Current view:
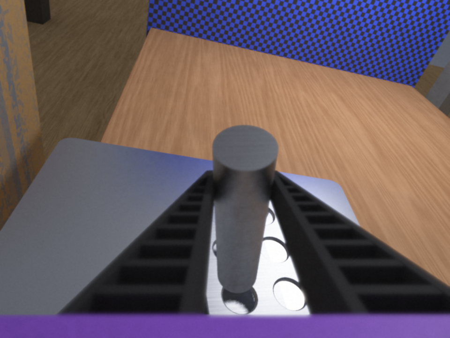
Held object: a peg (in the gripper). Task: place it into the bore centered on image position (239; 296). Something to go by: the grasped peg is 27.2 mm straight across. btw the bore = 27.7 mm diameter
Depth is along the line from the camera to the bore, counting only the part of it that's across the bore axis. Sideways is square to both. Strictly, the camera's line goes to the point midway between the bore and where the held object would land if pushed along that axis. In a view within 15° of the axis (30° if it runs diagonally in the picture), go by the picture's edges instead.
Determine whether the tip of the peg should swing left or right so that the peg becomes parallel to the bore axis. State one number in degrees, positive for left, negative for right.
8

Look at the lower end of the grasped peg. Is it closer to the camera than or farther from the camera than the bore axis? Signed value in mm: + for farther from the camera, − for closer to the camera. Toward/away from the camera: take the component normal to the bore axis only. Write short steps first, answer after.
Tip at (237, 273), bore at (239, 296)
Gap along the axis ≈ 44.6 mm
Pushed straight in, it lands at (222, 306)
Its miss has a component of 17.8 px closer to the camera
Scale that way ≈ 1.14 px/mm
Offset = 17.8 / 1.14 = 15.6 mm
Answer: -15.6

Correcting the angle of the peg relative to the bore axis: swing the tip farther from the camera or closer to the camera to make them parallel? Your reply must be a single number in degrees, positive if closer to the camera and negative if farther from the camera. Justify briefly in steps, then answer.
Tip at (237, 273)
50 mm back along its center line: (239, 235)
If it were straight, that would be at (258, 224)
The difference has a component of 15.2 px closer to the camera
At about 1.23 px/mm, that's 15.2 / 1.23 = 12.4 mm
Its back end leans asin(12.4 / 50) = 14° that way, so its tip points farther from the camera
Answer: 14
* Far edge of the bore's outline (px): (245, 282)
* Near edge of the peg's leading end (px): (229, 291)
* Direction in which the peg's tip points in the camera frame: [0.00, 0.67, 0.74]
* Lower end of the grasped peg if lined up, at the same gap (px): (255, 262)
